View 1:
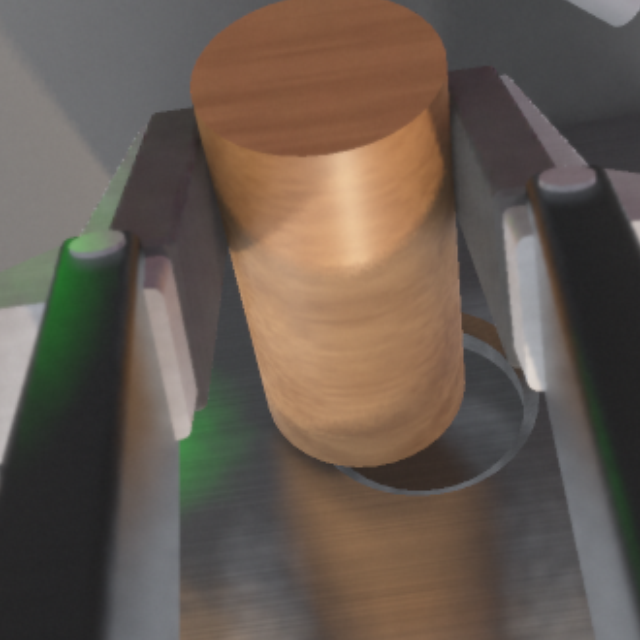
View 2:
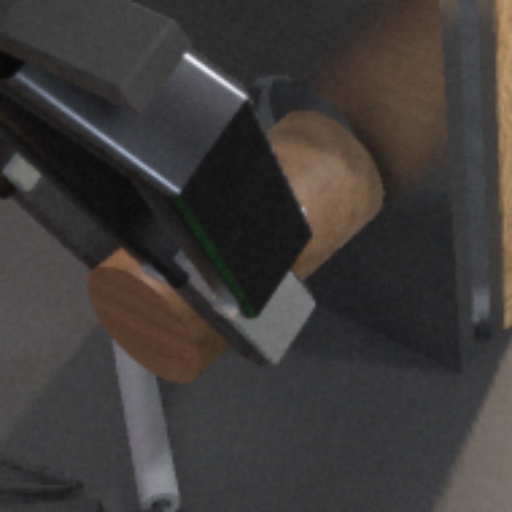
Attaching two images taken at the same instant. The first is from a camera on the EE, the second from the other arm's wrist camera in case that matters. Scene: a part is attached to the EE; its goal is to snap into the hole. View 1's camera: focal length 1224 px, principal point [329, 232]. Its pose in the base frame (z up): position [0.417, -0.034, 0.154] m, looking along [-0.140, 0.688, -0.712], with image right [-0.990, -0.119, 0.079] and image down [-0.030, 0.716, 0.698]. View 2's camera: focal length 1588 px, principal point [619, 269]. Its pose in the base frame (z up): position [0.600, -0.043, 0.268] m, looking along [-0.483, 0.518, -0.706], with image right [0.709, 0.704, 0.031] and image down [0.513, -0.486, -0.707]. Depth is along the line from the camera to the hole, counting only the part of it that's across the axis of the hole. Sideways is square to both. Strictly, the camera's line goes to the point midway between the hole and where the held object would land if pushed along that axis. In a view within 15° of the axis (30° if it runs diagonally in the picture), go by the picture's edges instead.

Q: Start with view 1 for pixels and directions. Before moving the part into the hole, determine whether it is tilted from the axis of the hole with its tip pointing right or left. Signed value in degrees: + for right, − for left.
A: -1

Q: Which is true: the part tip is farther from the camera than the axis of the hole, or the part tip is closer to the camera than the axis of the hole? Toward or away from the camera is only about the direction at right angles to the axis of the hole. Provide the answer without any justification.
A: farther

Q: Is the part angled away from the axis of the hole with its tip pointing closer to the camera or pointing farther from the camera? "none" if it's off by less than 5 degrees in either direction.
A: none

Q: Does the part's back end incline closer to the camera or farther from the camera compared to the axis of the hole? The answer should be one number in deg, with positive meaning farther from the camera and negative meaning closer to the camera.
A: -1
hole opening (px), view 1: [421, 395]
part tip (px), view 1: [365, 382]
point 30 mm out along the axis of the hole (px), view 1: [401, 243]
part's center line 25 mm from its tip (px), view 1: [346, 259]
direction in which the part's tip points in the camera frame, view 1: [0.11, 0.69, 0.71]
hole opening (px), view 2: [305, 140]
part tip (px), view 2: [330, 166]
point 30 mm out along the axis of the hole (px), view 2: [209, 224]
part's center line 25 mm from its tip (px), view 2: [250, 235]
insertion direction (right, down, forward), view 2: [0.51, -0.60, 0.62]
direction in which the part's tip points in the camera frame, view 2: [0.52, -0.58, 0.63]
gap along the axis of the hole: 1.5 mm
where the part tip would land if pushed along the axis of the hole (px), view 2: [335, 162]
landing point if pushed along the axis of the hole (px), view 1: [366, 389]

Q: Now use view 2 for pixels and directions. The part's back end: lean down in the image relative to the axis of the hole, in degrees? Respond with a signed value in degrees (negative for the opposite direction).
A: -1
